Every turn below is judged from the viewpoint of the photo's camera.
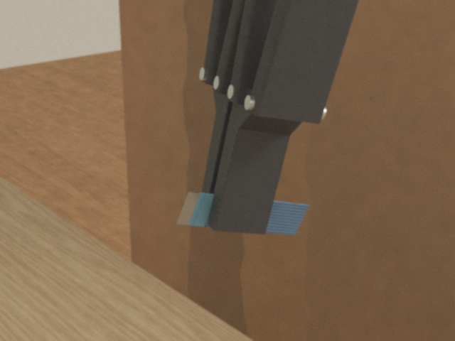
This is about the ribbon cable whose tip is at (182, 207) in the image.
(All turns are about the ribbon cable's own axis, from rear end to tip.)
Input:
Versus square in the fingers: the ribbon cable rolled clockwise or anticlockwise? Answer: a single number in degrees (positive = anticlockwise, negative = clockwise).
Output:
-19
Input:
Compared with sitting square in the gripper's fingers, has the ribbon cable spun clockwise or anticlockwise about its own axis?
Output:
clockwise
